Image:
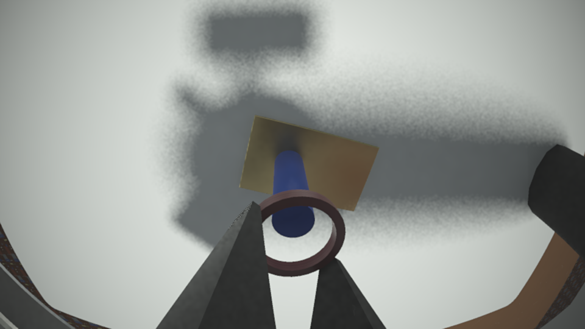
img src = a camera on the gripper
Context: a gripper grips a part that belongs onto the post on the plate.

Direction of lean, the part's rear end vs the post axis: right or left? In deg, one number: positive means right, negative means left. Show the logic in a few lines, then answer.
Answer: Leading end at (294, 232)
10 mm back along its center line: (299, 250)
If it were straight, that would be at (295, 251)
The difference has a component of 3.5 px right
At about 3.16 px/mm, that's 3.5 / 3.16 = 1.1 mm
Its rear end leans asin(1.1 / 10) = 6° that way, so its leading end points left
Answer: 6
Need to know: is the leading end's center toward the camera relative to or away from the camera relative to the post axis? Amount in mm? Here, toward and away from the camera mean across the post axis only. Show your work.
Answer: Leading end at (294, 232), post at (293, 221)
Gap along the axis ≈ 11.3 mm
Pushed straight on, it lands at (292, 214)
Its miss has a component of 6.1 px toward the camera
Scale that way ≈ 2.12 px/mm
Offset = 6.1 / 2.12 = 2.9 mm
Answer: toward, 2.9 mm
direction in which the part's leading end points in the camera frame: [-0.15, -0.36, 0.92]
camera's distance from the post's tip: 10.3 cm
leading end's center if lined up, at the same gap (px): (294, 238)
